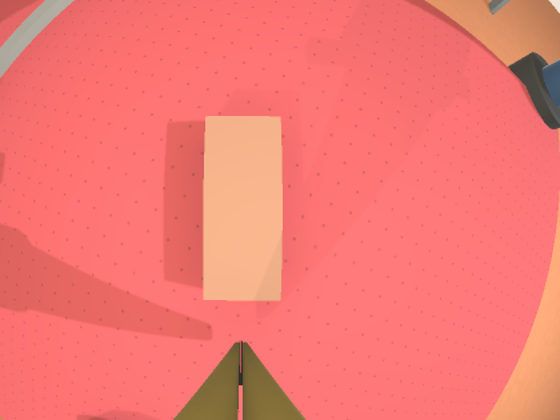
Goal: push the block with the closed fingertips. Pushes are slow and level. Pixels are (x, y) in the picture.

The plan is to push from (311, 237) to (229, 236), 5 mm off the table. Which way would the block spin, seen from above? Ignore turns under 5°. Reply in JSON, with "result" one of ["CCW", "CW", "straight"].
{"result": "CW"}
